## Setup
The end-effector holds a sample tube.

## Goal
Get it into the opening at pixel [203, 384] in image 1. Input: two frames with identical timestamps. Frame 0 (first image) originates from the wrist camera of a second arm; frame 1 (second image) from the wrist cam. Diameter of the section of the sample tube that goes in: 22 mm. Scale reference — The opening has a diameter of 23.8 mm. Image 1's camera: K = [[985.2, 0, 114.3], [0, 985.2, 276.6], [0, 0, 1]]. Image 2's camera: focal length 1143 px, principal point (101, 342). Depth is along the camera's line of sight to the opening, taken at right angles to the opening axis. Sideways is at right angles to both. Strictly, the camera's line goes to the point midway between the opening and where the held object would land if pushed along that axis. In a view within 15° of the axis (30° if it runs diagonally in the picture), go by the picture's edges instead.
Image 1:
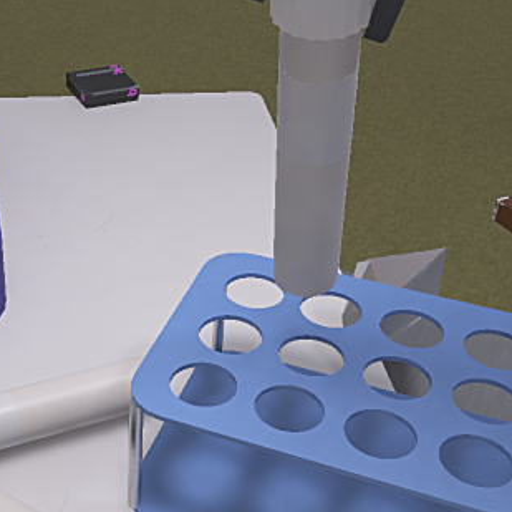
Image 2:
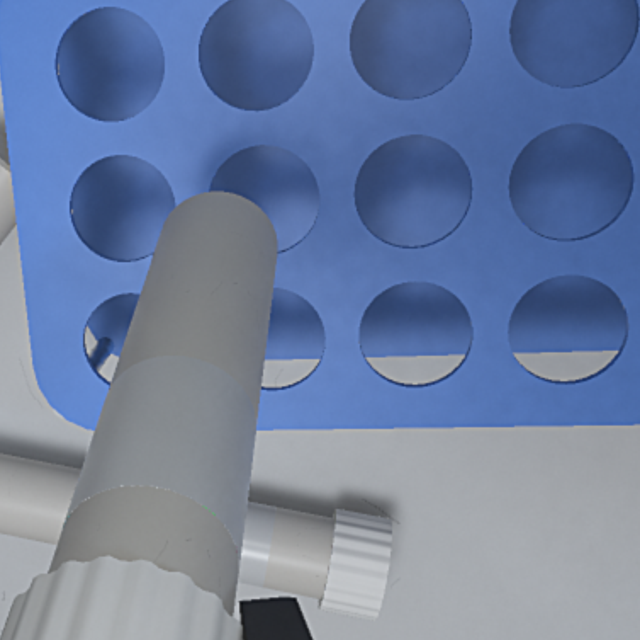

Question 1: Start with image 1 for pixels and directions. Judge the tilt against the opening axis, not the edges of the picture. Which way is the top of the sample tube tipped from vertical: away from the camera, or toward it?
toward

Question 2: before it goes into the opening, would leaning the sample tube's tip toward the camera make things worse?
no

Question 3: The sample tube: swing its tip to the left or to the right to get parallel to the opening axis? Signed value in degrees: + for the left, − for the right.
3.6

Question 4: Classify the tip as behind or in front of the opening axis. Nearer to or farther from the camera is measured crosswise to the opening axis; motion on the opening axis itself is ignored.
Behind

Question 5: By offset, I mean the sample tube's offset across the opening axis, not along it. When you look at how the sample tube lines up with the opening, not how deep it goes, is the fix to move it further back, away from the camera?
No

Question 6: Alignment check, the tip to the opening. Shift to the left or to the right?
Left

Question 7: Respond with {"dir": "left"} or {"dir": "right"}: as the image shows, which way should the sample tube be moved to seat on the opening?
{"dir": "left"}

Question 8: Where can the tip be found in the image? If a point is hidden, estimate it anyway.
(305, 275)

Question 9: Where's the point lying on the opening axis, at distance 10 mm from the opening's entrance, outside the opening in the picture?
(205, 362)

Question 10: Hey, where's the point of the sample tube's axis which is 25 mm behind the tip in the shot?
(308, 223)

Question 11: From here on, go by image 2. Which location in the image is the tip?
(218, 244)

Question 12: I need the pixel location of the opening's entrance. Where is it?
(134, 343)

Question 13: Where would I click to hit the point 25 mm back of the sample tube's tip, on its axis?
(204, 308)

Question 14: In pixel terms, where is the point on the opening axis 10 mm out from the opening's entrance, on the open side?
(126, 357)

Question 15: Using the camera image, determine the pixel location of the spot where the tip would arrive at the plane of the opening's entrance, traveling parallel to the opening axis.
(235, 210)

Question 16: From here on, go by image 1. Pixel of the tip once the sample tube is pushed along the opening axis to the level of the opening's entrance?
(294, 353)

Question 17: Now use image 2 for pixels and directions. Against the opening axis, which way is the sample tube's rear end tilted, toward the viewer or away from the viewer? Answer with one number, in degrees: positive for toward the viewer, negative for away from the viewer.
-11.7
